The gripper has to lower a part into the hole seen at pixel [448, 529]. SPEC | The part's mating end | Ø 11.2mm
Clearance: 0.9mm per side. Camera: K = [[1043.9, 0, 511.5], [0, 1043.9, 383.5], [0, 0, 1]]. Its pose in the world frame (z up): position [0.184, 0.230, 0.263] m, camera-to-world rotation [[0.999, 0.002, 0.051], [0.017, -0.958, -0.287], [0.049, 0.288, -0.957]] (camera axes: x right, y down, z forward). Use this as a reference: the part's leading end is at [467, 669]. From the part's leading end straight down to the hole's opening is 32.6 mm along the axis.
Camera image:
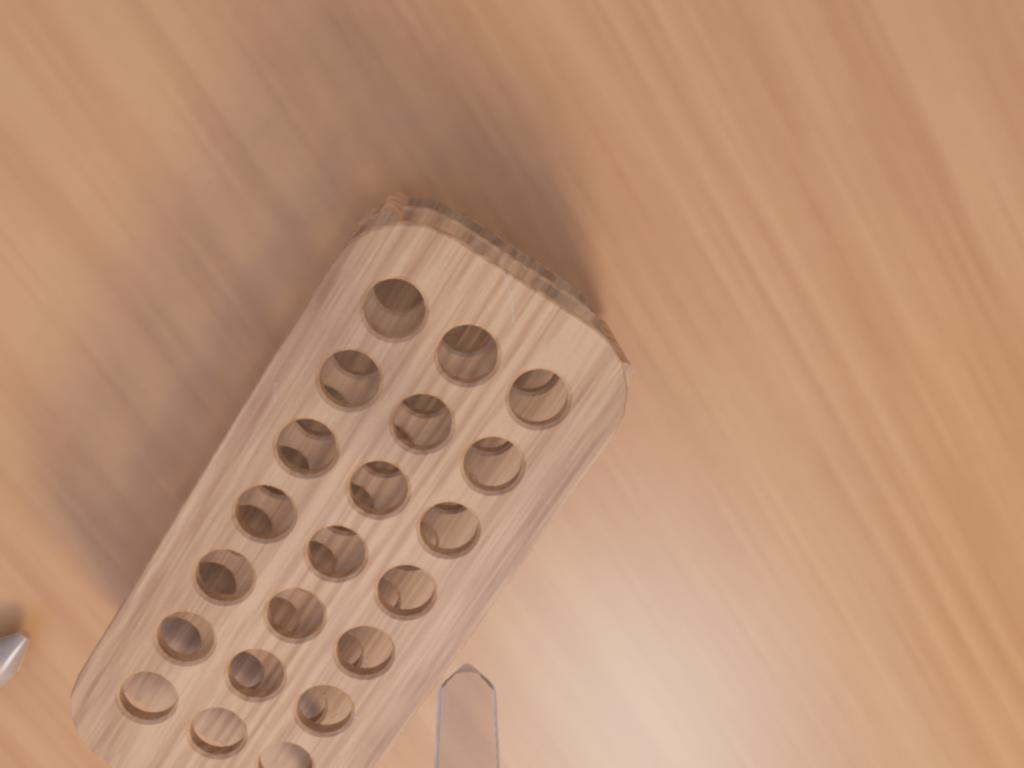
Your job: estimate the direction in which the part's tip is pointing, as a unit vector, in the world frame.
[0.01, -0.01, -1.00]

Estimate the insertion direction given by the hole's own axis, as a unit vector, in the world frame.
[0.00, 0.00, -1.00]

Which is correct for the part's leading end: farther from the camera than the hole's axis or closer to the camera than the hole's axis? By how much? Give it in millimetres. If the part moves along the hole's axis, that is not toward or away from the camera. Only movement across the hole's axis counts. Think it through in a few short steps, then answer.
Tip at [467, 669], hole at [448, 529]
Gap along the axis ≈ 32.6 mm
Pushed straight in, it lands at [465, 590]
Its miss has a component of 61.0 px farther from the camera
Scale that way ≈ 4.03 px/mm
Offset = 61.0 / 4.03 = 15.1 mm
So: Farther, 15.1 mm

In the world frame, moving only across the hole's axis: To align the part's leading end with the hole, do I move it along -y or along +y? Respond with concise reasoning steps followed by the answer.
Move right ≈ -4.0 mm, along [1.00, 0.00, 0.00]
Move farther from the camera ≈ -15.1 mm, along [0.00, -1.00, 0.00]
y: -4.0 × 0.0 + -15.1 × -1.0 = 15.1 mm
So: +y

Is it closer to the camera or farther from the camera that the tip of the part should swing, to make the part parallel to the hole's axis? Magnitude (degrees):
Closer, 1°

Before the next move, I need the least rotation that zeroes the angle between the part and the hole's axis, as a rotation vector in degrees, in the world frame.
[1, 0, 0]

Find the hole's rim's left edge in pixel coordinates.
[419, 530]

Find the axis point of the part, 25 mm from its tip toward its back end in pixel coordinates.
[467, 746]

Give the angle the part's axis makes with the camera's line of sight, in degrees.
31°

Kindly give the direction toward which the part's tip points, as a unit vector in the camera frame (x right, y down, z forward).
[-0.04, -0.27, 0.96]

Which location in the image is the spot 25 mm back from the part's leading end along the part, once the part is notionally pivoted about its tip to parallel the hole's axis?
[468, 748]

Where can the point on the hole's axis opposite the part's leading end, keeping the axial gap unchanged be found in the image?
[446, 600]

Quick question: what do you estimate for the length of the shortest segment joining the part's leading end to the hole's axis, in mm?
15.6 mm
